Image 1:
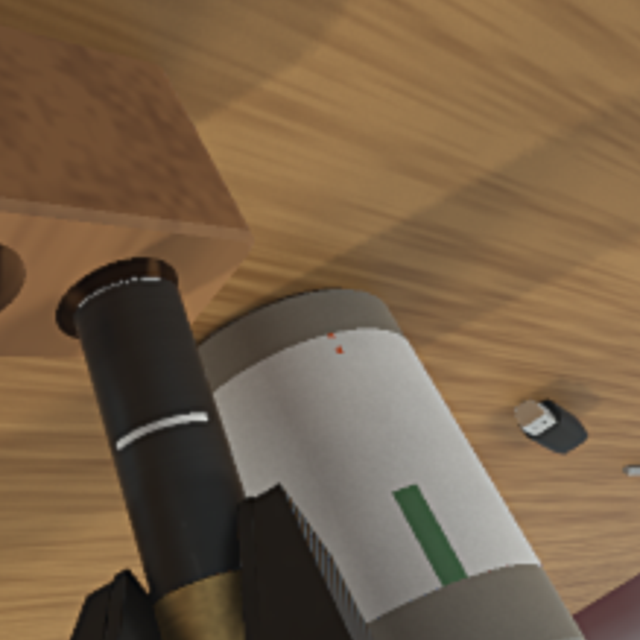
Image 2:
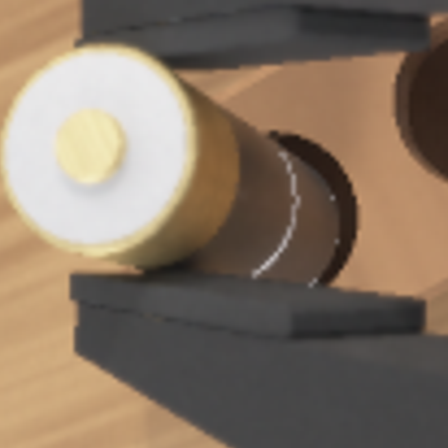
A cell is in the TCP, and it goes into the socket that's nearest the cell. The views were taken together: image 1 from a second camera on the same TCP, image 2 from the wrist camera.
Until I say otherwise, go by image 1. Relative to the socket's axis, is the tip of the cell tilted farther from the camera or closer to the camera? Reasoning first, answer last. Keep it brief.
If it were straight, the cell would be seen about 57° from end-on
It's seen about 64° from end-on
Its tail end leans 64 - 57 = 7° farther from the camera, so its tip points closer to the camera
Answer: Closer
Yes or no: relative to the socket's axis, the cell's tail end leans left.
Yes
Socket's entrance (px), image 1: [117, 300]
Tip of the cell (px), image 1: [126, 304]
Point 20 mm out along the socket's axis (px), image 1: [172, 426]
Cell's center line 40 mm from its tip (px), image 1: [215, 600]
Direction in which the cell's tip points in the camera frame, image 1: [-0.29, -0.87, 0.40]
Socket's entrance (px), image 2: [272, 218]
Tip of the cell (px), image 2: [269, 227]
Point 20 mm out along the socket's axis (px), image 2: [234, 224]
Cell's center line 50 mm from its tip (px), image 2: [94, 147]
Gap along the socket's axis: 1.1 mm
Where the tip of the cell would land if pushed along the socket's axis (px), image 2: [270, 227]
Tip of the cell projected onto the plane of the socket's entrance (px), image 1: [123, 297]
